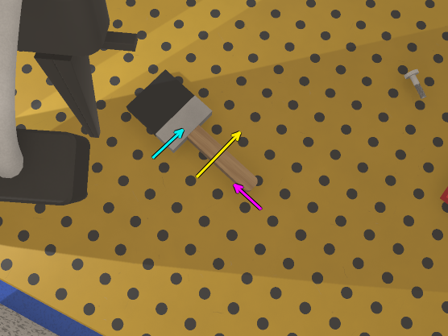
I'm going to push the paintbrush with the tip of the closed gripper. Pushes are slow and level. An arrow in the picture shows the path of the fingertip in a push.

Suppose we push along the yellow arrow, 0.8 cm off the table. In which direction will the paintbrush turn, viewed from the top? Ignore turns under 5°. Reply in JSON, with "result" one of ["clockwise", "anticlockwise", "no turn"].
{"result": "anticlockwise"}
